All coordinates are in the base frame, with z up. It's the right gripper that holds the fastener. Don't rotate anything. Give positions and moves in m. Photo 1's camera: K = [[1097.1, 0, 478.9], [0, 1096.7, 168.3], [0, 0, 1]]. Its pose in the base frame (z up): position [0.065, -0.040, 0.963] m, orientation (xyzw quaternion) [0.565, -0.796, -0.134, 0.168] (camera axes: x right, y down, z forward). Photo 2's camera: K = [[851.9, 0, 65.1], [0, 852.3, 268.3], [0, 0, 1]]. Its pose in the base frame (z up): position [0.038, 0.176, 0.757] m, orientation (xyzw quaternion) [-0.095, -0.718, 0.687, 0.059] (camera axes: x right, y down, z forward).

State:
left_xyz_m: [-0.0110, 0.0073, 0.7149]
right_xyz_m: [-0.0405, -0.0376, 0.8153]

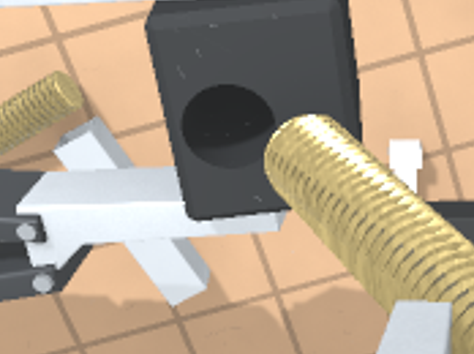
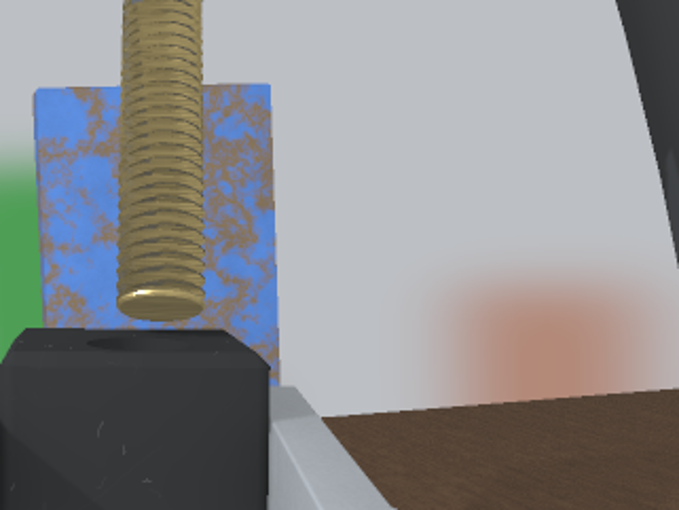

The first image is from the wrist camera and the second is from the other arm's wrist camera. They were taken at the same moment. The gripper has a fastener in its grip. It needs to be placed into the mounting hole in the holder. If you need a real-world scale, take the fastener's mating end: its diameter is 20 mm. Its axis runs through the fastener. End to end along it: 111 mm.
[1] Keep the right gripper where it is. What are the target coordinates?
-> [-0.0405, -0.0376, 0.8153]
